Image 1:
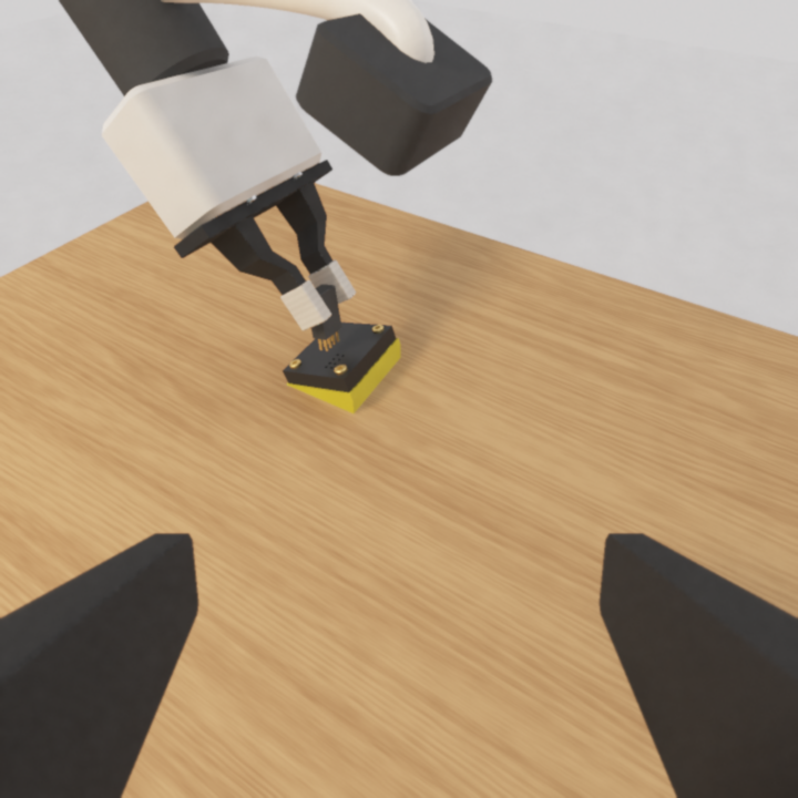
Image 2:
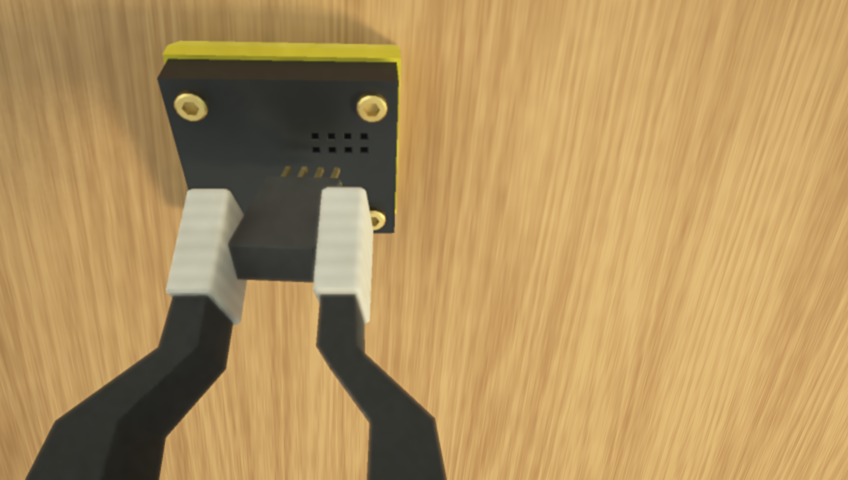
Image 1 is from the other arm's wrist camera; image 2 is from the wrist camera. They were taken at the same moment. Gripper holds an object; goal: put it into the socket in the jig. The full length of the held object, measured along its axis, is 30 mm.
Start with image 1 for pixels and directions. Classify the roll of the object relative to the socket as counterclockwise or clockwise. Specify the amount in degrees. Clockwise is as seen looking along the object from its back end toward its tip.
counterclockwise, 4°
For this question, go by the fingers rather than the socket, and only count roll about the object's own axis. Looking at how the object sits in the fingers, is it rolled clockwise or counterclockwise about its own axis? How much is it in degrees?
0°
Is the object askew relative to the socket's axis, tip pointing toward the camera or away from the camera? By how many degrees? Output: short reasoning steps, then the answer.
If it were straight, the object would be seen about 62° from end-on
It's seen about 65° from end-on
Its back end leans 65 - 62 = 3° away from the camera, so its tip points toward the camera
Final answer: toward, 3°
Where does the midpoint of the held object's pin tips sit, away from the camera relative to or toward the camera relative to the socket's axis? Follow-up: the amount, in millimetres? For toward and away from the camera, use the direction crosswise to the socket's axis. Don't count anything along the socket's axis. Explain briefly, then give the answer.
Image 1: tip at [330, 345], socket at [334, 361]
Image 2: tip at [314, 175], socket at [339, 143]
Let g be the gap along the axis, d the offset away from image 1's camera, and s the offset to the right in image 1
s ≈ 0.9 mm
In image 1 it looks 8.2 mm out along the axis: 0.87 g + 0.5 d = 8.2
In image 2 it looks -5.1 mm across the axis (right is positive): -0.62 d - 0.79 s = -5.1
Solving: g = 5.4 mm, d = 7.1 mm
Final answer: away, 7.1 mm
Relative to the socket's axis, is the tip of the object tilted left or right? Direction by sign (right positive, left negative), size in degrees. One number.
-11
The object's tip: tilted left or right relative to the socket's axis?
left
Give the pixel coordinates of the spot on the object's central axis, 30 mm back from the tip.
[319, 290]
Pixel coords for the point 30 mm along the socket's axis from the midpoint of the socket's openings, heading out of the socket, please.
[313, 310]
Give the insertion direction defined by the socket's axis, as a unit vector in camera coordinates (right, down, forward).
[0.26, 0.77, 0.59]
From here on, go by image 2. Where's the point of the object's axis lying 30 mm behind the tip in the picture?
[274, 263]
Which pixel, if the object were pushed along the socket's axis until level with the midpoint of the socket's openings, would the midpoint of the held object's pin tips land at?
[315, 161]
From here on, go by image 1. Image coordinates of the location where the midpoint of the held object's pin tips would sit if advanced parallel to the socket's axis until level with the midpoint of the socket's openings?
[333, 354]
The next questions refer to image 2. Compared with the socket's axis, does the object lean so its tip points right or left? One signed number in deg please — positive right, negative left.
10
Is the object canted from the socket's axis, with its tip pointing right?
yes
